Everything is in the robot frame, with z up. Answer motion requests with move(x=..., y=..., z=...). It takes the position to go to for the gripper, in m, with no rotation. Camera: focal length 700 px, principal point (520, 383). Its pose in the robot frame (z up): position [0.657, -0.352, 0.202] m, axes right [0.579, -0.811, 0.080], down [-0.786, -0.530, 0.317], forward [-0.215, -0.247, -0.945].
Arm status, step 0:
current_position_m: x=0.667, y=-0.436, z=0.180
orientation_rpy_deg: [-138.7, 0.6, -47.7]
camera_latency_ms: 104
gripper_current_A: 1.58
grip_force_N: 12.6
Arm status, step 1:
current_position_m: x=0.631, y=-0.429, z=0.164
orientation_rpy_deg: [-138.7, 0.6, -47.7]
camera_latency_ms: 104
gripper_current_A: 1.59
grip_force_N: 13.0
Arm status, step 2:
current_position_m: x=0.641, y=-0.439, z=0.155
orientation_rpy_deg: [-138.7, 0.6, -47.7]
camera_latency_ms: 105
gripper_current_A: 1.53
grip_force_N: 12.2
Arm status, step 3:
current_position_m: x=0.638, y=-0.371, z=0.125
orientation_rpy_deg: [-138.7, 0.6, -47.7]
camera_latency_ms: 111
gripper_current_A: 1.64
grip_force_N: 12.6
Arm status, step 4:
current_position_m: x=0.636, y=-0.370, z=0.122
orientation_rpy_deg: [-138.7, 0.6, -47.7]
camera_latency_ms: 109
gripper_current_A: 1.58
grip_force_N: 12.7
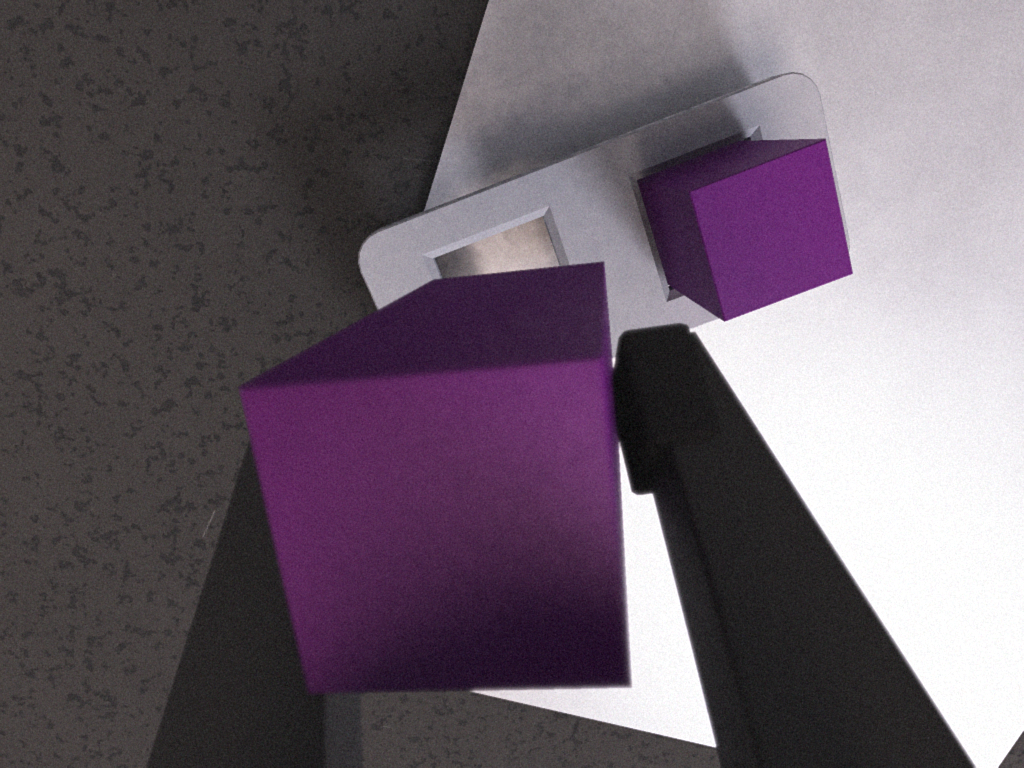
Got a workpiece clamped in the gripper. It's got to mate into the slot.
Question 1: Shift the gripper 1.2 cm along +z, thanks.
move(x=0.636, y=-0.370, z=0.134)
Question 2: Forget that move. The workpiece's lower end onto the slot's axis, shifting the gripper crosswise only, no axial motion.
move(x=0.635, y=-0.372, z=0.122)
